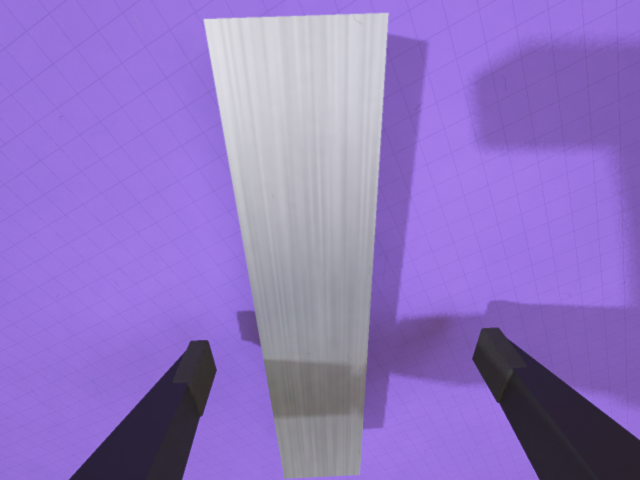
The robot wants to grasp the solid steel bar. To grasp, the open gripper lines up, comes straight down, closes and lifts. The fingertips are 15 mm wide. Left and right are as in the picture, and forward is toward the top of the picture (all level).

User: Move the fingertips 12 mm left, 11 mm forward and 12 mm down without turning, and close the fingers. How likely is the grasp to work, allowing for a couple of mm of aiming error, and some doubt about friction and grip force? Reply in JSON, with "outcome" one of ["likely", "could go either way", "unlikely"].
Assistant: {"outcome": "likely"}

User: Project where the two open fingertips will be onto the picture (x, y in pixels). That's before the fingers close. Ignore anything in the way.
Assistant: (186, 313) and (439, 303)

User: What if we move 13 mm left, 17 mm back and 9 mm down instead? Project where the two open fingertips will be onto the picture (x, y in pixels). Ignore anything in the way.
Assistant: (194, 366) and (427, 356)

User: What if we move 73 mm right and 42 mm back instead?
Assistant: (388, 414) and (608, 403)

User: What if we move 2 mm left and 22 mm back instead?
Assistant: (216, 391) and (458, 380)

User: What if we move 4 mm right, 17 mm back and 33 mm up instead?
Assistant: (206, 475) and (523, 459)
